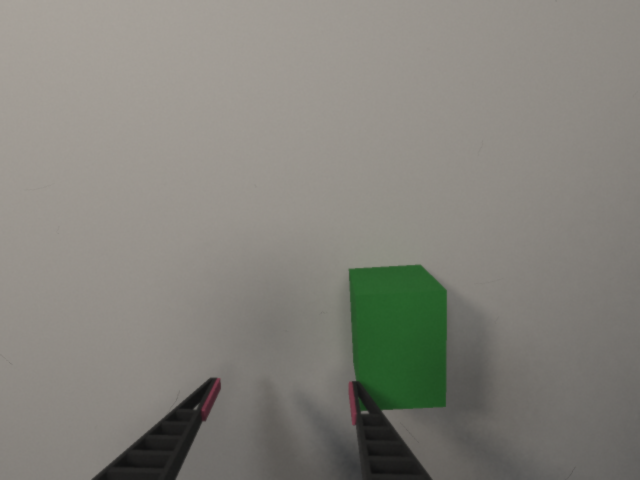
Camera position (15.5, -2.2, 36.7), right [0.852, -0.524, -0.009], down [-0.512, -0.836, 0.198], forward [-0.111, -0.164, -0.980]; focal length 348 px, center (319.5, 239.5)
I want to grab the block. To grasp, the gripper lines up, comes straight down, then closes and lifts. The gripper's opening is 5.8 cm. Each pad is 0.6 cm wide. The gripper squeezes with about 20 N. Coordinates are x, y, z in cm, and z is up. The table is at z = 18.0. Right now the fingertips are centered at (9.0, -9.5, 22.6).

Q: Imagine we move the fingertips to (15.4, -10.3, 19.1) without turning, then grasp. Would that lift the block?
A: Yes
